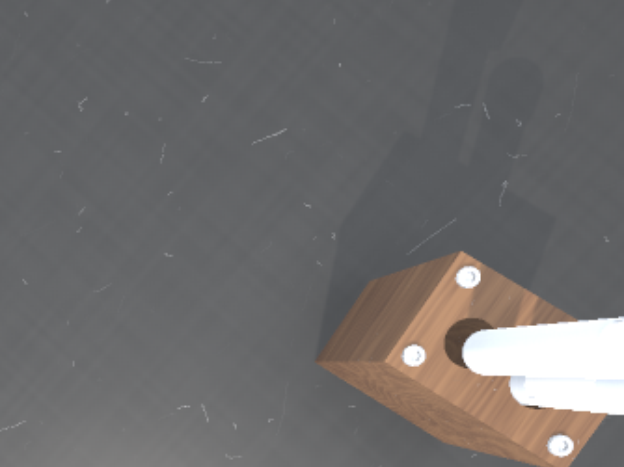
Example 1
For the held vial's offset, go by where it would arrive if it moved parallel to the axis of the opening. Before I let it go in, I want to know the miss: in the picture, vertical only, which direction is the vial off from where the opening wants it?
Down
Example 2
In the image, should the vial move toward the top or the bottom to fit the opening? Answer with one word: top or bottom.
top
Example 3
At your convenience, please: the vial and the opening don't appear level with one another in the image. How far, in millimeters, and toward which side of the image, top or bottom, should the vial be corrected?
Toward the top, 2.8 mm
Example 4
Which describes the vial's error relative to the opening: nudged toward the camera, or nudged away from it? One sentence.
It's nudged away from the camera.
